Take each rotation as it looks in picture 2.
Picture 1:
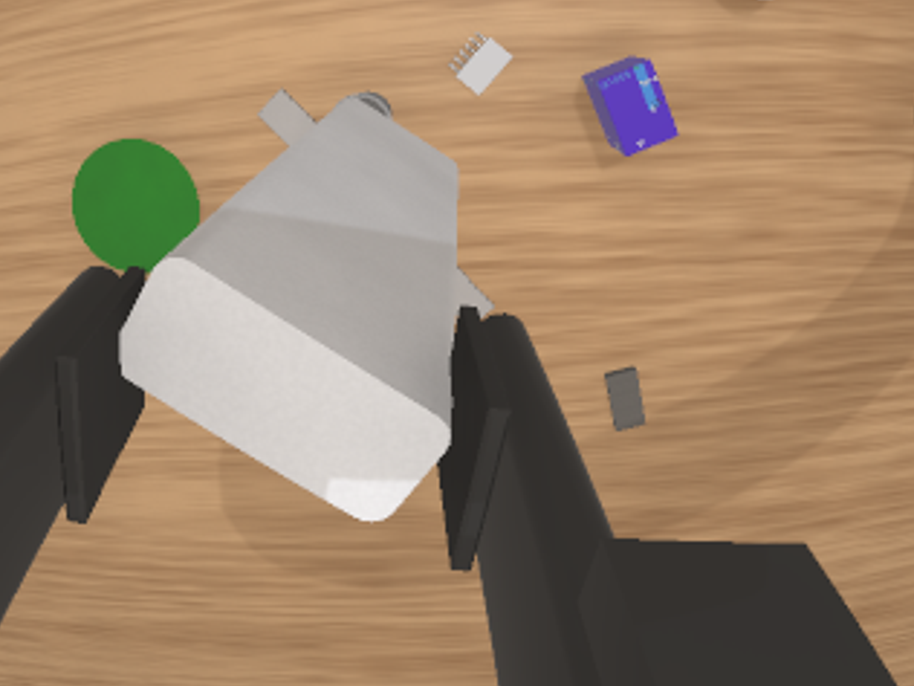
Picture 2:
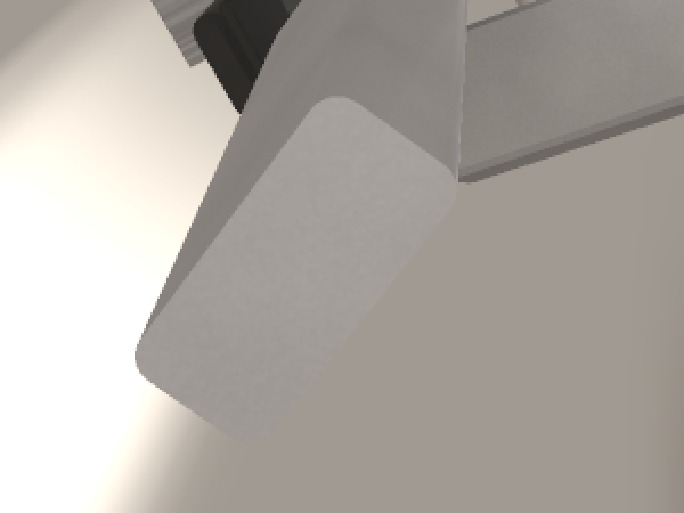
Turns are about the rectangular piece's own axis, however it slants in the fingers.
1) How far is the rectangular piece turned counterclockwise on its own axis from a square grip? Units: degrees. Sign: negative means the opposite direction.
25
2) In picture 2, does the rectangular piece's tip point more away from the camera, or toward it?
toward
